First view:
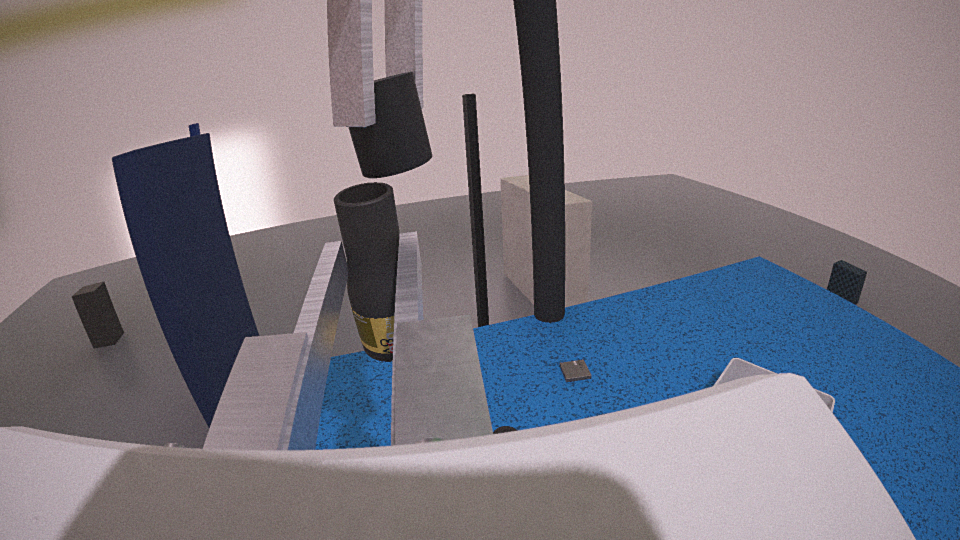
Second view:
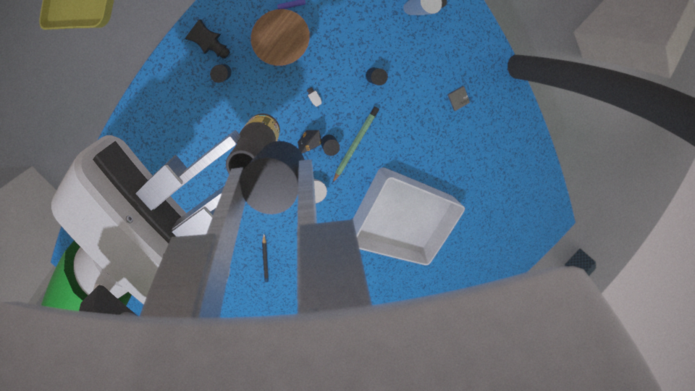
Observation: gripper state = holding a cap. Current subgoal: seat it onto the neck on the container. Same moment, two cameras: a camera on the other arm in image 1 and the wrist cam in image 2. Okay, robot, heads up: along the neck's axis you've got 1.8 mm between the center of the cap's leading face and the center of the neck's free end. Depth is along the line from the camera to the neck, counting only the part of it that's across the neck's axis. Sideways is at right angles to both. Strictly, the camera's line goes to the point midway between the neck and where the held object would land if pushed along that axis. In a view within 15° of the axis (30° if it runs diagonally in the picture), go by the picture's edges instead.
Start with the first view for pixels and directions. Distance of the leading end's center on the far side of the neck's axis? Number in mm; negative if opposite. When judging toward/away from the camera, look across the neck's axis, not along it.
15.8
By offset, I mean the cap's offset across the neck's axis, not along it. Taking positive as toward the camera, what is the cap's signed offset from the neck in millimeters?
-15.8 mm
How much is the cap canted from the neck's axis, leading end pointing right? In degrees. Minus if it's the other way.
7
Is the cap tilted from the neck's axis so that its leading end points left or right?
right
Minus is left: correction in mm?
-11.7 mm
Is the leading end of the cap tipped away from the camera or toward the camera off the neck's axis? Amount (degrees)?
toward, 3°
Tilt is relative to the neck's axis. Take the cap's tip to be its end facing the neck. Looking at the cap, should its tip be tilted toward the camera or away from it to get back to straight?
away
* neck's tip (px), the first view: (362, 192)
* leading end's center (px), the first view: (397, 164)
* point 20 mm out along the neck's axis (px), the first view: (351, 125)
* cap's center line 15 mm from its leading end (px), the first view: (385, 120)
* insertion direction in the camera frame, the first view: [0.05, 0.84, 0.54]
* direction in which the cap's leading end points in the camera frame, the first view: [0.18, 0.84, 0.51]
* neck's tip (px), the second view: (242, 166)
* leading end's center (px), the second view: (280, 164)
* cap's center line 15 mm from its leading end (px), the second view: (274, 175)
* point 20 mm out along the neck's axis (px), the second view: (231, 186)
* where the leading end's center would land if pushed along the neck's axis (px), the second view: (281, 163)
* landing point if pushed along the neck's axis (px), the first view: (398, 170)
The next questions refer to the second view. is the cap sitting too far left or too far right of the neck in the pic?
too far right
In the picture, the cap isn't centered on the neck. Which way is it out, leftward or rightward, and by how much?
Rightward, 16.9 mm
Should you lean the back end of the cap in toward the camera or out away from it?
away
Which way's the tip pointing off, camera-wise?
Away from the camera.
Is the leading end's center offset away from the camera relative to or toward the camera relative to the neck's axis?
toward
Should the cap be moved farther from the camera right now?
Yes
